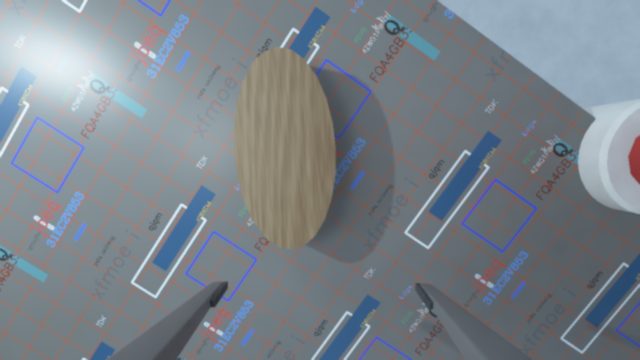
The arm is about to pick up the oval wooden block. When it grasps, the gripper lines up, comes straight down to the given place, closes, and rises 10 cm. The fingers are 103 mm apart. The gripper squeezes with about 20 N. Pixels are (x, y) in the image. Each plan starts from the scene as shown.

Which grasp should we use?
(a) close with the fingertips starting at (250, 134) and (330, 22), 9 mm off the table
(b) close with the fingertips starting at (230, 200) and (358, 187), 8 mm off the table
(b)

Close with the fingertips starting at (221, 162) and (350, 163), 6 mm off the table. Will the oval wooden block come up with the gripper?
Yes

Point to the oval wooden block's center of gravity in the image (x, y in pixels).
(287, 151)

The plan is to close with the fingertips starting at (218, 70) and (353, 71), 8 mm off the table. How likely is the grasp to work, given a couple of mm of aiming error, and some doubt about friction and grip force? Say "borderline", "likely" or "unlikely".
borderline

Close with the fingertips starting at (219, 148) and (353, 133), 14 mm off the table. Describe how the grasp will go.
It's held firmly, and lifts cleanly.

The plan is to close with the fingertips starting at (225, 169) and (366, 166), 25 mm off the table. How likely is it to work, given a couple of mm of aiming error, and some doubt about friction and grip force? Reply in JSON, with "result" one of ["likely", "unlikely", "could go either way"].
{"result": "likely"}

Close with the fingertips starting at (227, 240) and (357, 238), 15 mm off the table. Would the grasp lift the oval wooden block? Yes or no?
No

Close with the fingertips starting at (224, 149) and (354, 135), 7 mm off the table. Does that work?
Yes

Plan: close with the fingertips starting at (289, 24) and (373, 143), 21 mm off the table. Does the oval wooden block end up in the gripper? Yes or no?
No

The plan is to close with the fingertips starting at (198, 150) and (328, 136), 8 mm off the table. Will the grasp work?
No
